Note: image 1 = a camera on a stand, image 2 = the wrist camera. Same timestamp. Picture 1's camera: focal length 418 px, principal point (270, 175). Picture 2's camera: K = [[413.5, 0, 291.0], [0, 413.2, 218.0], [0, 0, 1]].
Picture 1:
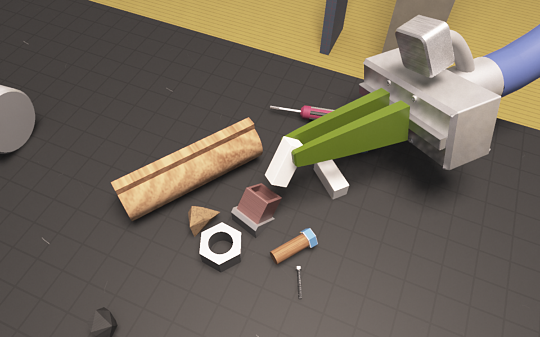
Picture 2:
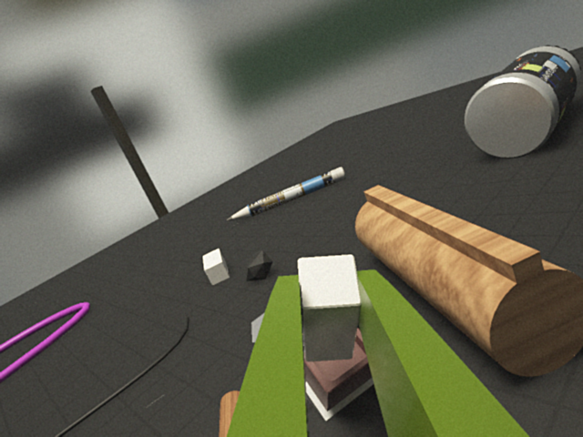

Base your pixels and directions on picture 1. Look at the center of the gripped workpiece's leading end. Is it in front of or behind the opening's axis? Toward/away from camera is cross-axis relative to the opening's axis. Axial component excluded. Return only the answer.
In front
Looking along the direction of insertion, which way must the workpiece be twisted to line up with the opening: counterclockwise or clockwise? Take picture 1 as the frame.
counterclockwise
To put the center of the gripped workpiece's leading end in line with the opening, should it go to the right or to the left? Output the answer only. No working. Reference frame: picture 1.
Left
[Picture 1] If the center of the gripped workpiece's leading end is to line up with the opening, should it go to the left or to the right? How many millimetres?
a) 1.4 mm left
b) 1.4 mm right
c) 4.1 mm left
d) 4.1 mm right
c
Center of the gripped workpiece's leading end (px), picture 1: (275, 181)
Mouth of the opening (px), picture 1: (264, 192)
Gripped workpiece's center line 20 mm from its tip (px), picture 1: (285, 160)
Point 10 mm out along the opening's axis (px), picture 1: (269, 182)
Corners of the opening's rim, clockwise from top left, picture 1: (249, 188), (262, 184), (278, 196), (267, 201)
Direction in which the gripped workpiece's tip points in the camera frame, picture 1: [-0.41, 0.83, 0.38]
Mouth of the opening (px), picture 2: (334, 346)
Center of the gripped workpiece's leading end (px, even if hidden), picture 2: (326, 338)
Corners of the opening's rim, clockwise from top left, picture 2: (297, 340), (338, 312), (371, 352), (329, 384)
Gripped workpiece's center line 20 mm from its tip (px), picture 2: (327, 310)
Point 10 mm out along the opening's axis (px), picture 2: (334, 335)
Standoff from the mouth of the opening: 14.1 mm
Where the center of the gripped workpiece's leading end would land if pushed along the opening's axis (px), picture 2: (326, 354)
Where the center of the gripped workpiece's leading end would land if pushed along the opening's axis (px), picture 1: (268, 195)
